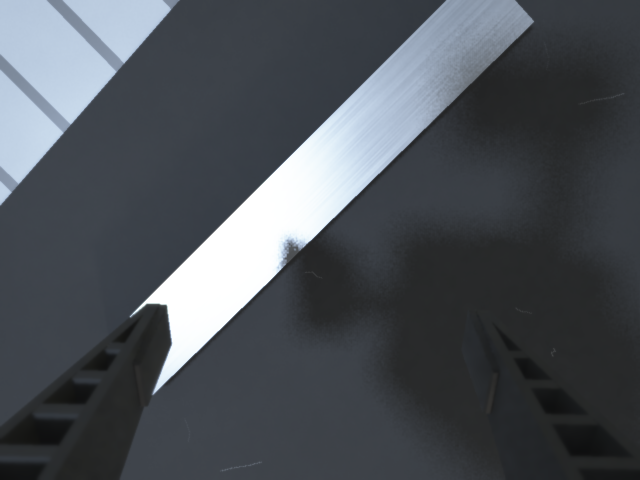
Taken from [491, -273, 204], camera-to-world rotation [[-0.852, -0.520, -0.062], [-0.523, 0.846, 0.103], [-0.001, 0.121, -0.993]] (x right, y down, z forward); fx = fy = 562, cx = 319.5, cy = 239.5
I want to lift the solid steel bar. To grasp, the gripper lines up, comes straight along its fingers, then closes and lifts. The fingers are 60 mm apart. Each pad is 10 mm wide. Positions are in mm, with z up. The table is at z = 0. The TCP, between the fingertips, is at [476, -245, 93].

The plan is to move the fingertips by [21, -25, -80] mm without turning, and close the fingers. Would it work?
No

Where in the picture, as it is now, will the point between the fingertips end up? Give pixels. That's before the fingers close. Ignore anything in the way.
[305, 169]

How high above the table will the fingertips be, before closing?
12 mm

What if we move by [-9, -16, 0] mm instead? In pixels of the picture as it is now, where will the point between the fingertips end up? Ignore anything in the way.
[396, 282]

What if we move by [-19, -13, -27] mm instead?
[410, 294]
